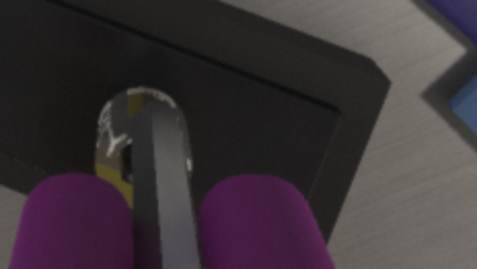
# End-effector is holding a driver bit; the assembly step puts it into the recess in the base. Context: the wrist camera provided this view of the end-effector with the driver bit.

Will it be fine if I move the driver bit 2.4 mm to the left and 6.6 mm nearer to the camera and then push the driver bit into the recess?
No. That move goes the wrong way. Roll the driver bit 5° clockwise, as seen from its back end. Move the driver bit 2.4 mm to the left and 6.6 mm further from the camera. Then slide it straight in.
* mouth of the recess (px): (143, 163)
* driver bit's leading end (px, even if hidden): (156, 124)
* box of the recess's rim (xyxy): [117, 137, 169, 190]
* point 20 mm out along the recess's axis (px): (146, 242)
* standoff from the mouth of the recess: 1.2 mm
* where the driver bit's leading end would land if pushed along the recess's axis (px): (156, 121)
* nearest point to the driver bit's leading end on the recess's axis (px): (143, 167)
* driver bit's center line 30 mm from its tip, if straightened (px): (166, 245)
